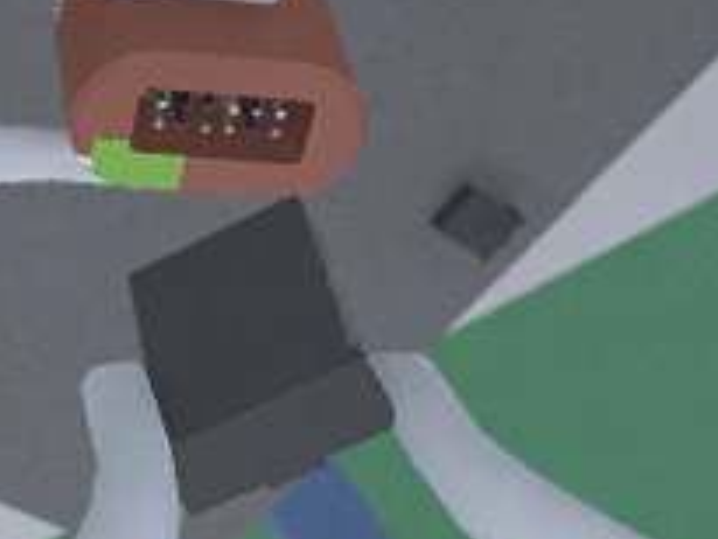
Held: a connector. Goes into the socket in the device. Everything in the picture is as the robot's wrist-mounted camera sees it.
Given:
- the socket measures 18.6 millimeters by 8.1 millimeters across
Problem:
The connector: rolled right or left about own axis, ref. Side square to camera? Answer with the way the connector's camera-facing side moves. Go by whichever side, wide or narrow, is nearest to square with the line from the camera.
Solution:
Left
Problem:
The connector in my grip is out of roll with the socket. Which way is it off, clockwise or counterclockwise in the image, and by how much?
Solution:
Counterclockwise, by 36.5°.
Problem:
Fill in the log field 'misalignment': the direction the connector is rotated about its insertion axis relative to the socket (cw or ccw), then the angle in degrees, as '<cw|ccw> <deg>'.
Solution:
ccw 36.5
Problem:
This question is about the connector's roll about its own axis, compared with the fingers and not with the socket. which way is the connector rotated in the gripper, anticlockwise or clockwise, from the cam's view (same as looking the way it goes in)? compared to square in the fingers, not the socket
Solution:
anticlockwise
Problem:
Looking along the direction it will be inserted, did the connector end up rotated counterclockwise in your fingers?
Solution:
Yes
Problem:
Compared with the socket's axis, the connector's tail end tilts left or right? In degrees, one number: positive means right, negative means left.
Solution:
1.4
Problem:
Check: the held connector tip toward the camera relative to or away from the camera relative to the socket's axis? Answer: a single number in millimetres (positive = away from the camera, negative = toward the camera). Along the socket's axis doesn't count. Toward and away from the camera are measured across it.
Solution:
0.0
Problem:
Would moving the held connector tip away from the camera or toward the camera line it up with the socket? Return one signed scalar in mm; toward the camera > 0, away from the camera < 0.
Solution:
0.0
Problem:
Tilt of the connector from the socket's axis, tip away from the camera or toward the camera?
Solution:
Away
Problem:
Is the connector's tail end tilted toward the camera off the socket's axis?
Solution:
Yes
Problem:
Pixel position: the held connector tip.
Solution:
(226, 261)
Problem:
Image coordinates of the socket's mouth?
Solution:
(221, 127)
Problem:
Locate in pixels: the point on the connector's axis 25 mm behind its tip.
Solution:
(270, 422)
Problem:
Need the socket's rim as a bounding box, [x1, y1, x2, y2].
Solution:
[127, 87, 318, 166]
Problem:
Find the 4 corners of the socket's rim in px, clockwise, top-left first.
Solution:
(141, 87), (318, 102), (299, 166), (127, 152)
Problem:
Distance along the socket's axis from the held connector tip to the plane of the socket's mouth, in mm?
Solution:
21.6 mm
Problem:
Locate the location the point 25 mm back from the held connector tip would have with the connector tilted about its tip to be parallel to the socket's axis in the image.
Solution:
(268, 442)
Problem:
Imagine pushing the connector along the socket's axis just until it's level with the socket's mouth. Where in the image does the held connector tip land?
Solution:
(197, 133)
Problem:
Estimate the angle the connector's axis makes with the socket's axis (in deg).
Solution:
5.2°
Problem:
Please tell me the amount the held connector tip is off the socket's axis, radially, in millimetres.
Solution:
2.6 mm
